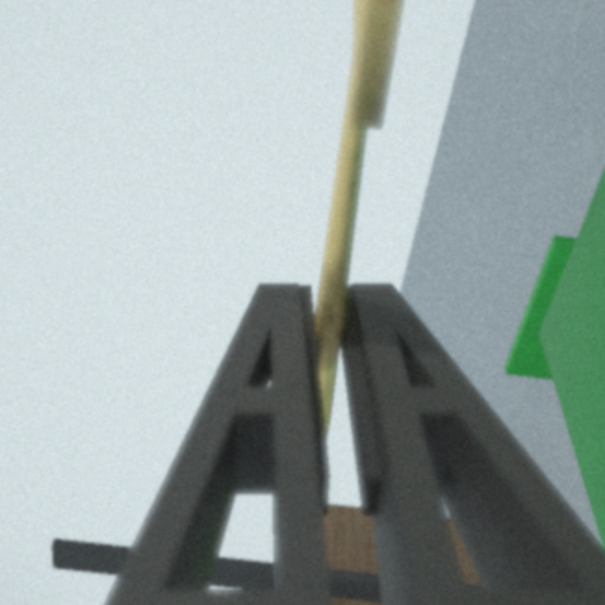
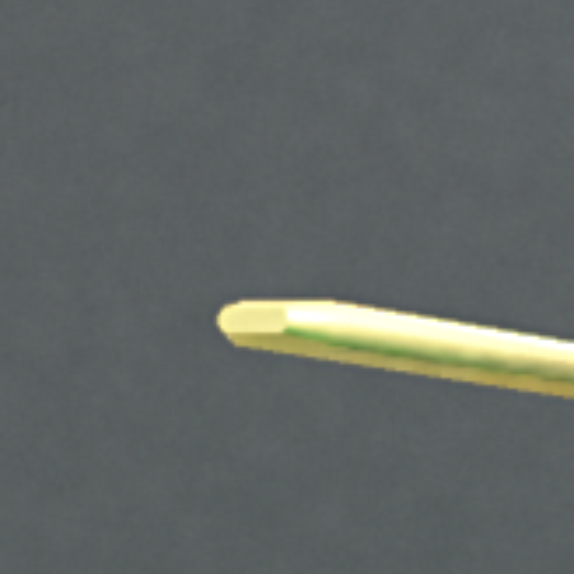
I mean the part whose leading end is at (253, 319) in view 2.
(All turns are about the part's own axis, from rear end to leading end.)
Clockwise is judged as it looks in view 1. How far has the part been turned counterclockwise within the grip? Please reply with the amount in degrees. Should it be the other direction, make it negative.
-5
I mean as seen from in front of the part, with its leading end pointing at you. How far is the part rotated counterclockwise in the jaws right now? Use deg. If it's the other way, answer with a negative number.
5
